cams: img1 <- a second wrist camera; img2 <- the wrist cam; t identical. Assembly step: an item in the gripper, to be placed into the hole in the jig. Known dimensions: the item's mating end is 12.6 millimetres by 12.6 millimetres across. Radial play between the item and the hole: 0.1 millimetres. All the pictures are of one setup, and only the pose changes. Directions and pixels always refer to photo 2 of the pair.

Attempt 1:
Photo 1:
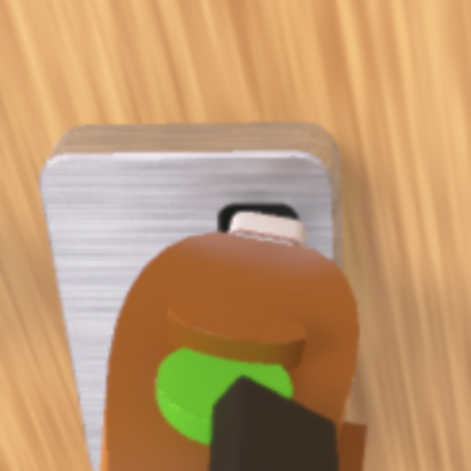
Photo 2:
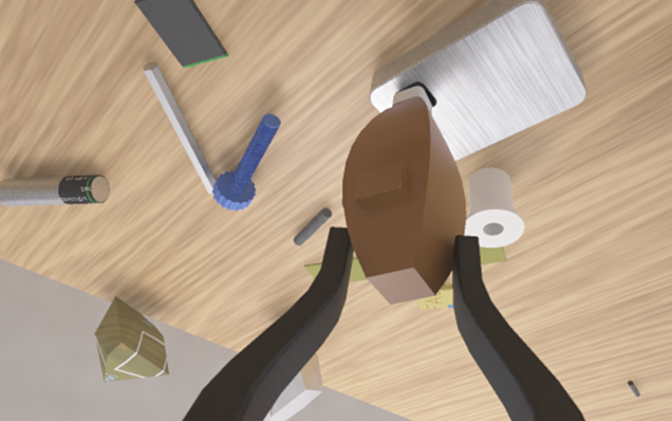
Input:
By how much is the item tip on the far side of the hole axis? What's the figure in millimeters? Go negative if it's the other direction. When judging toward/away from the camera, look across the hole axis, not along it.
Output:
-1.1
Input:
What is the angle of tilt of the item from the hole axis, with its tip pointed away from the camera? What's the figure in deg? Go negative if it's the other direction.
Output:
0
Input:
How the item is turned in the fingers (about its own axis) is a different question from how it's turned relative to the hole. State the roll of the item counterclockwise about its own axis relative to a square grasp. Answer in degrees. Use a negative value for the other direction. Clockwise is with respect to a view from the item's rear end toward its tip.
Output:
27
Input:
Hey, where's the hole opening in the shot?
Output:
(415, 99)
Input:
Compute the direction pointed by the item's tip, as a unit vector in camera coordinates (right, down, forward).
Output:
[0.03, -0.74, 0.67]

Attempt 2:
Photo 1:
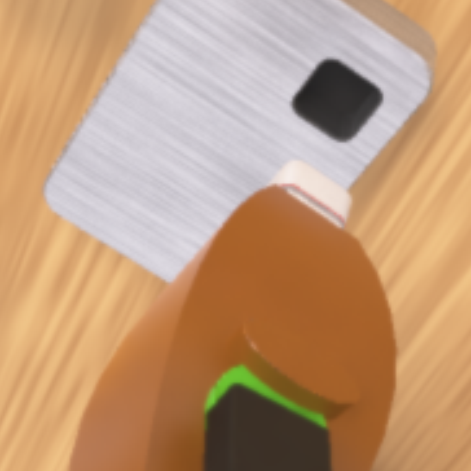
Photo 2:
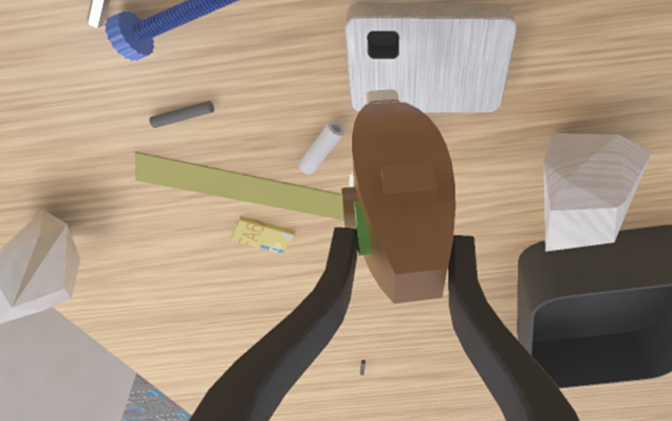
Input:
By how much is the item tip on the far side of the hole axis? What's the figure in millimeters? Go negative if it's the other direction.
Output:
1.8
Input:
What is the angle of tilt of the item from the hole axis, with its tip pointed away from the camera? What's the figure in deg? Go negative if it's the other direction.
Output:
0
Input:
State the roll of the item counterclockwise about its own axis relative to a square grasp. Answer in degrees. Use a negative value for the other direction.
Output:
0
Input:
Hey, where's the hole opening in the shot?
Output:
(383, 45)
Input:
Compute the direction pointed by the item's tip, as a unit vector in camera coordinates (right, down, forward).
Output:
[-0.17, -0.74, 0.66]
